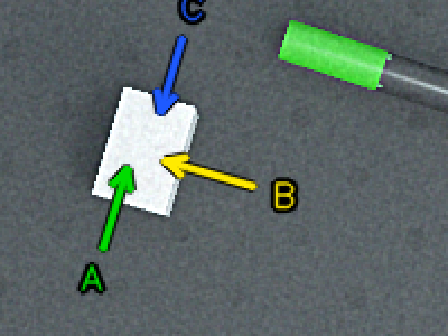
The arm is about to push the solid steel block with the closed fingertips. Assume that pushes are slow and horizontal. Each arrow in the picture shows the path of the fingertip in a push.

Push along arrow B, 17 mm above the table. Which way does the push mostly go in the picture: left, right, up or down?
left

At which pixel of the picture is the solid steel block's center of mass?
(147, 153)

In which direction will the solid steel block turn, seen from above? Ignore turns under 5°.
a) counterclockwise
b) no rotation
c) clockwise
b
